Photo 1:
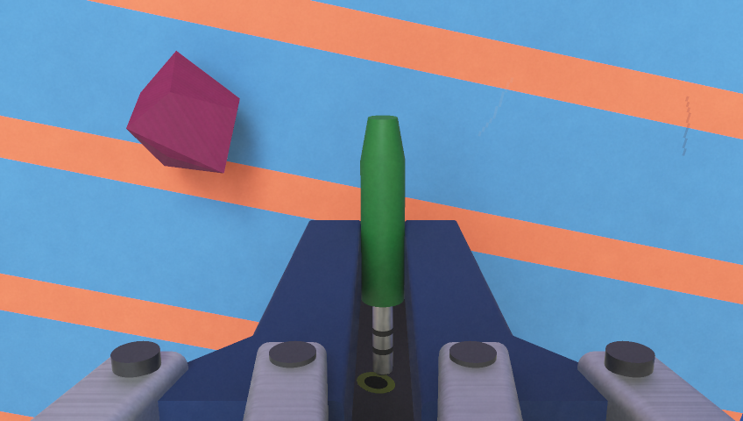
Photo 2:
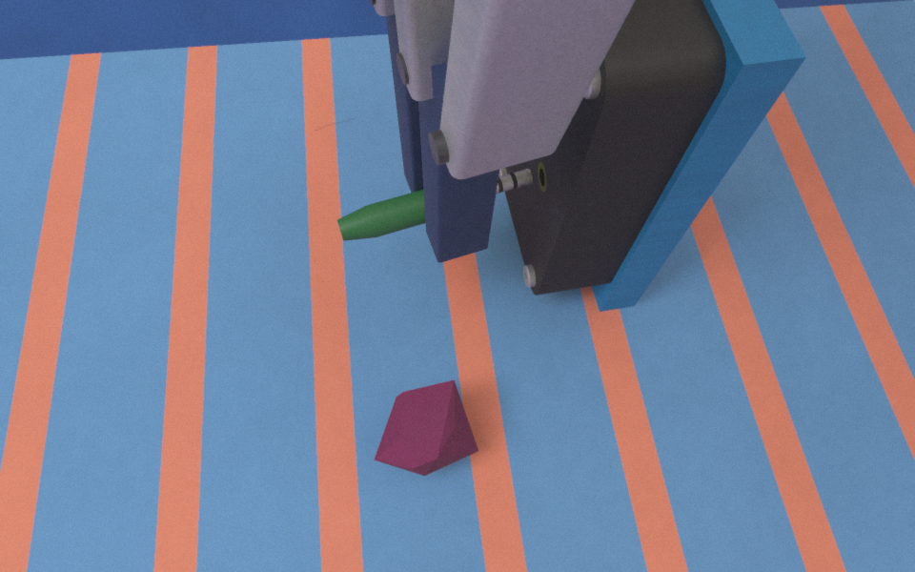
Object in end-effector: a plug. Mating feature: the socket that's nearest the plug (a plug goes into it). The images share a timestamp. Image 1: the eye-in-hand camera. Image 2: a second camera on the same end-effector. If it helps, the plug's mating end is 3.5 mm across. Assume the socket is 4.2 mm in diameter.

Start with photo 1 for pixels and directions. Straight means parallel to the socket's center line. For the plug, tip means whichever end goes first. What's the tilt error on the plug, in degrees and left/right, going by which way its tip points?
8° right

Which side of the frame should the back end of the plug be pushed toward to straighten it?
Right

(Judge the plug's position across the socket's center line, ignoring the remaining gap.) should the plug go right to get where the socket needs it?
no

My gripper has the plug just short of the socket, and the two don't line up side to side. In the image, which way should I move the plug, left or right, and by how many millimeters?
Left, 0.9 mm
